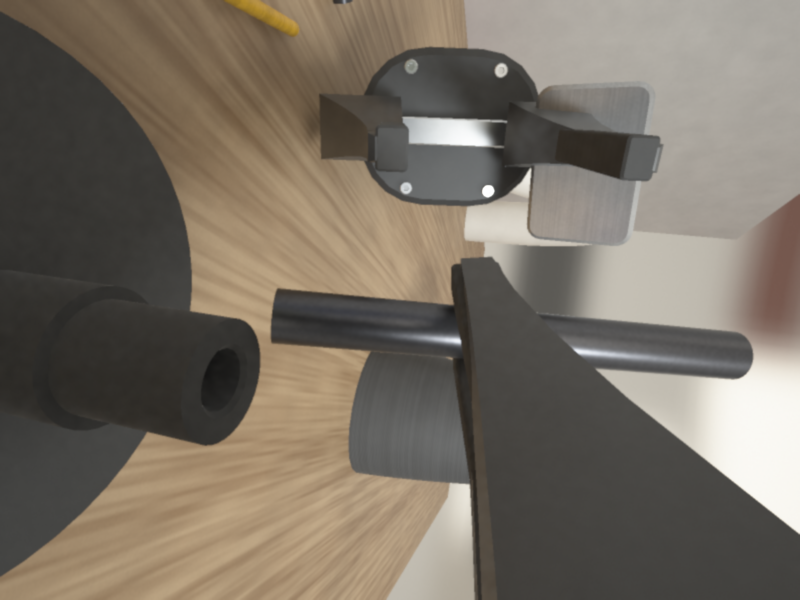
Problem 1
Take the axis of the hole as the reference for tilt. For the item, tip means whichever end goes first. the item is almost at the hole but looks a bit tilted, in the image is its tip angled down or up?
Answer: its tip is angled down.
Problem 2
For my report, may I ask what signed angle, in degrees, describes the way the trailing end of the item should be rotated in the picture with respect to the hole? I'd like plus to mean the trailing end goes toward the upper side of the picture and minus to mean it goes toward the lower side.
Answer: -5°
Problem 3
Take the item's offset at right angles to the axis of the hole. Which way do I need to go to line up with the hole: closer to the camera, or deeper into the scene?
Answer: Closer to the camera.
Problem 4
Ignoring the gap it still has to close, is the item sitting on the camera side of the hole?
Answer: No
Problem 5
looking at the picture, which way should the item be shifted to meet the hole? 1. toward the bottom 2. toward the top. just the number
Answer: 1
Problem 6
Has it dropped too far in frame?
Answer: No
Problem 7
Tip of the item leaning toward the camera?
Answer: Yes
